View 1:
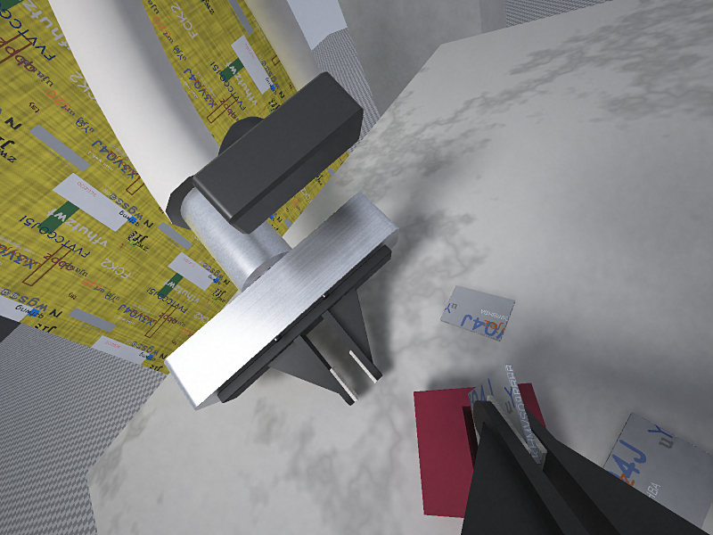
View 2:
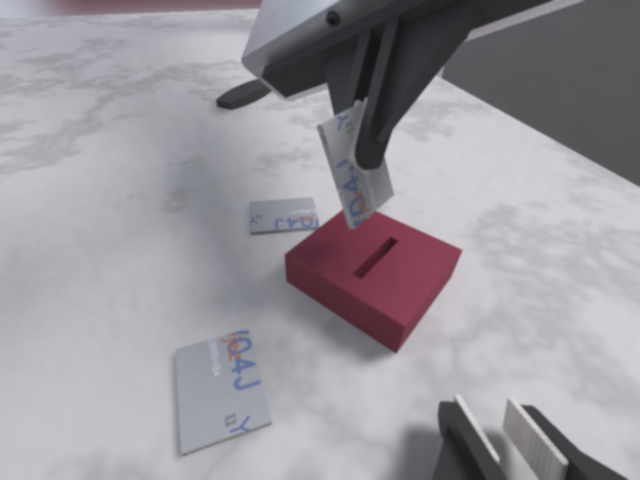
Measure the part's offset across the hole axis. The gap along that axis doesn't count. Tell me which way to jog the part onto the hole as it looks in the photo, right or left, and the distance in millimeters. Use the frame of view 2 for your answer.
Right, 4 millimeters
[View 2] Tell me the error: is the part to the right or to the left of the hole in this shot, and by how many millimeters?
To the left, 4 millimeters
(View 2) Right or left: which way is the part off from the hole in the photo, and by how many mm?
Left, 4 mm
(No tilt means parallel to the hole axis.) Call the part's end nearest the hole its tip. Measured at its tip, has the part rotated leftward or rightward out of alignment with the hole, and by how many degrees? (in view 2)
Rightward, 22°
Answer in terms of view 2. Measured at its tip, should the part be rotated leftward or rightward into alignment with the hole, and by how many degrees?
Leftward, 22°
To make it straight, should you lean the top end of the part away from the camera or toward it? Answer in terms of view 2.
toward
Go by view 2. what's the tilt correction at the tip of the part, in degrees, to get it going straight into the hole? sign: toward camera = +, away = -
-11°
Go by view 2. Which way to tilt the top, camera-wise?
Toward the camera.
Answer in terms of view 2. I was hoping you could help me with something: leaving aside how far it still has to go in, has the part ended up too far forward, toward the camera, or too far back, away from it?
back
